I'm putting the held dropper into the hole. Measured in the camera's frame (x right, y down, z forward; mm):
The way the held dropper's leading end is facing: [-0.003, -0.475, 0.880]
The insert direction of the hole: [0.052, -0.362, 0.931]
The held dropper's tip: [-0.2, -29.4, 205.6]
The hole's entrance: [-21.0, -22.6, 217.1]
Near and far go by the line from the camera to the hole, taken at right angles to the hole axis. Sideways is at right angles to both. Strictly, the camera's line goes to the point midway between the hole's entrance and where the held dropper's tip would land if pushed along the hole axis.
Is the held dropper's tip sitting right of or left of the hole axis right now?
right
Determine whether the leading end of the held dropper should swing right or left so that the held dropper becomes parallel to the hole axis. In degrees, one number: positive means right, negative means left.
6
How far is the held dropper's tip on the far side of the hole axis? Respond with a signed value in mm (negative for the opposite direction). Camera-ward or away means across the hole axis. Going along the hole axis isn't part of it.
-17.7
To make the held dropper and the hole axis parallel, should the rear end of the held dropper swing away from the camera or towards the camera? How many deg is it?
towards, 5°
